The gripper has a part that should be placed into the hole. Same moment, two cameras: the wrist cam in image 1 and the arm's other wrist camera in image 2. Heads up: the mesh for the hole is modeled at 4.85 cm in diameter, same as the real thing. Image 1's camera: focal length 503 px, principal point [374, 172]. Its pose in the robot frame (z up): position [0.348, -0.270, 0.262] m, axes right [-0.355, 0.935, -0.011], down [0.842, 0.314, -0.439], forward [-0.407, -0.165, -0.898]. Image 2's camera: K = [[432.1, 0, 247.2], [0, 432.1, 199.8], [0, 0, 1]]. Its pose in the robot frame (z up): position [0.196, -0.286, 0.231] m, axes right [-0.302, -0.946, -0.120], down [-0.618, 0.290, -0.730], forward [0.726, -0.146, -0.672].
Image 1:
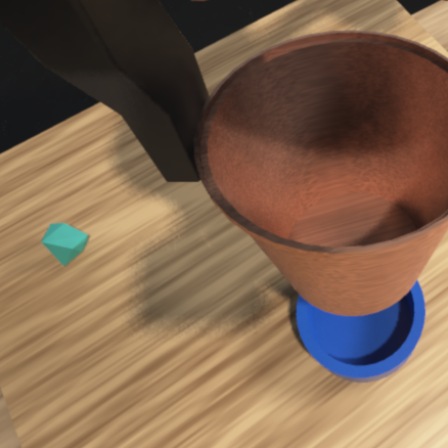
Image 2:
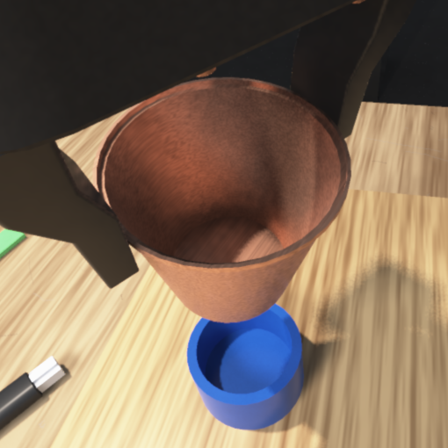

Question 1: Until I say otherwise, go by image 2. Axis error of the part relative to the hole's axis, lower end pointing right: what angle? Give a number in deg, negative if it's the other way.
-5
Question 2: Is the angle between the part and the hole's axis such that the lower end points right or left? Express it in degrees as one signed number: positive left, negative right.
5
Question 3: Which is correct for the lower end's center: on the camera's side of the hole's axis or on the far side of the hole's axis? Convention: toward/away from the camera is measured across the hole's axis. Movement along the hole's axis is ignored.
Camera's side
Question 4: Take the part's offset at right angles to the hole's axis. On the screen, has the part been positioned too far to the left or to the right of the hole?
It has been positioned too far to the right.
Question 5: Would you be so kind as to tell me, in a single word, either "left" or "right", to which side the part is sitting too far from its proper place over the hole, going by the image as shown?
right
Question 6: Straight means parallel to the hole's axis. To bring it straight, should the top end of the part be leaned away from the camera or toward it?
Lean it 11 degrees away from the camera.
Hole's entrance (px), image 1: [360, 308]
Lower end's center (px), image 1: [353, 248]
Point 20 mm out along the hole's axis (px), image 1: [359, 299]
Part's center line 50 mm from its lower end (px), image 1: [347, 151]
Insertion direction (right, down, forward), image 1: [0.01, 0.44, 0.90]
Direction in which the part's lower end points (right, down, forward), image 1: [0.00, 0.61, 0.79]
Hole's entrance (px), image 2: [243, 345]
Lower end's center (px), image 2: [229, 264]
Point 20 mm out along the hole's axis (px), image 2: [238, 324]
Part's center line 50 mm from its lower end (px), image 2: [224, 181]
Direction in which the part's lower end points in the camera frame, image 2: [0.00, 0.61, 0.79]
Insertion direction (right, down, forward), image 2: [0.12, 0.73, 0.67]
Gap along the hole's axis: 70 mm
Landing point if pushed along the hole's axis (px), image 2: [250, 354]
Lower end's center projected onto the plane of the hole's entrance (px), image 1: [361, 295]
